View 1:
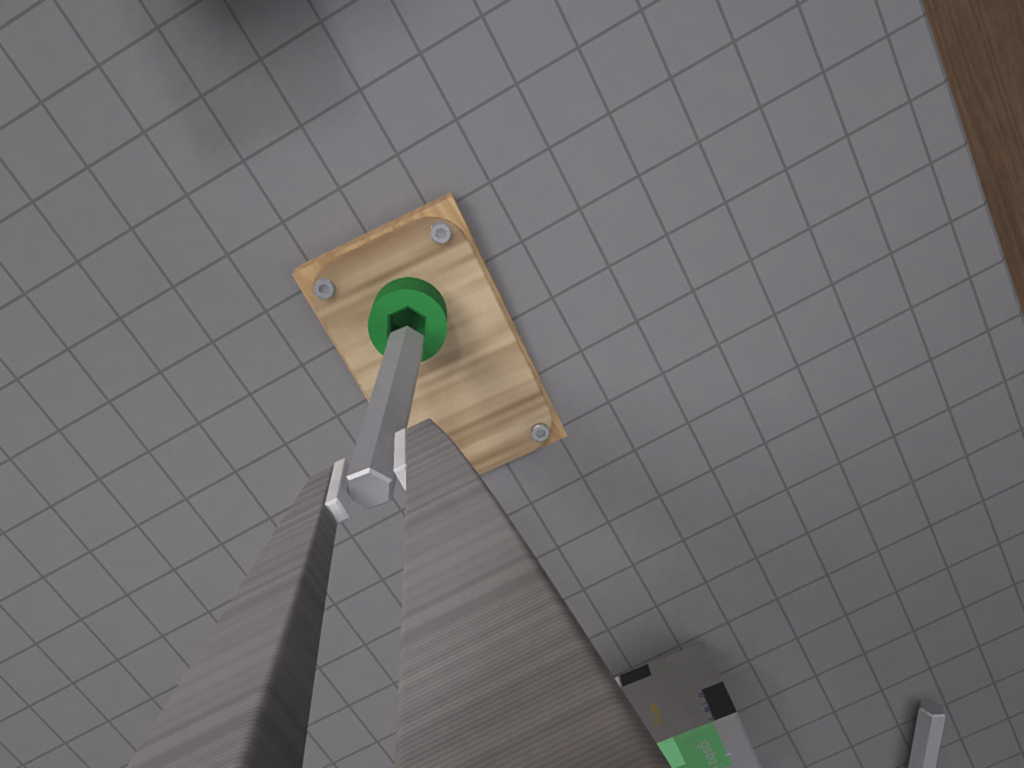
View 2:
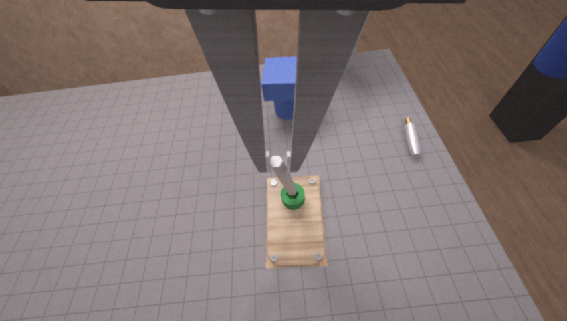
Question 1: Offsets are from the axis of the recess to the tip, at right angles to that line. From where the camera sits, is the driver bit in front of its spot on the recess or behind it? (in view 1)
behind
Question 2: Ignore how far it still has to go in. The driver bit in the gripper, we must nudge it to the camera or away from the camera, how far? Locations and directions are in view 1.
To the camera, 0.6 mm.
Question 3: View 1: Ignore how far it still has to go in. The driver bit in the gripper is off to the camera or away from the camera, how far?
Away from the camera, 0.6 mm.
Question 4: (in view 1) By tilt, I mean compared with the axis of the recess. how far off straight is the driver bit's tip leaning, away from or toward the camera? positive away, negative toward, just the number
-8°
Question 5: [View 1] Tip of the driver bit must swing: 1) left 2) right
1
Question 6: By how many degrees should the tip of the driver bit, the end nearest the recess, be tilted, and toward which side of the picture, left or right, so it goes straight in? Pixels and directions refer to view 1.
3° to the left
